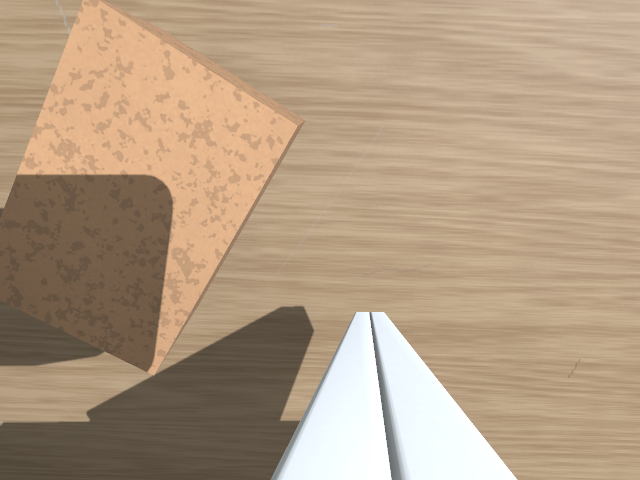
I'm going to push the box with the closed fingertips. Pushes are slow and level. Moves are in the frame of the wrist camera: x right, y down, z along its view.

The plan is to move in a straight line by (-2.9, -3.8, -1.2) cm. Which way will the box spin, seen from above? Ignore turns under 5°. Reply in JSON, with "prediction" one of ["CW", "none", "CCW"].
{"prediction": "CCW"}

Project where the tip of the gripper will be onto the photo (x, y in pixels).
(234, 153)

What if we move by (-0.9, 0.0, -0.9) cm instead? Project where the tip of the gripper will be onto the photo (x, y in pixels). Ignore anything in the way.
(332, 333)
